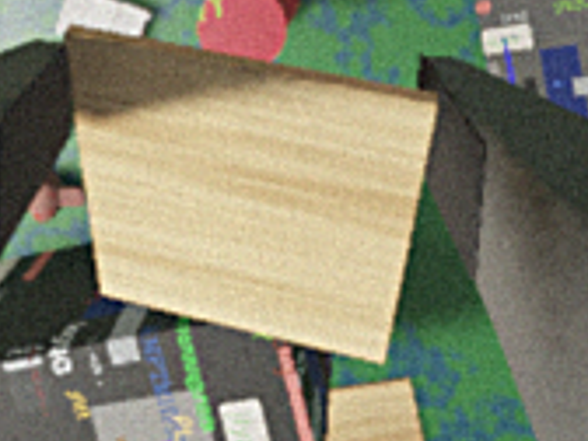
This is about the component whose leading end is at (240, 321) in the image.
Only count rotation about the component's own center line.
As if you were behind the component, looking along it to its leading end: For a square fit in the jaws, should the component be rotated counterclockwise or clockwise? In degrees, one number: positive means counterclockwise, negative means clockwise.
13

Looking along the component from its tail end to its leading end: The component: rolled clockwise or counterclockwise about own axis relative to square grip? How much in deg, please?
13° clockwise
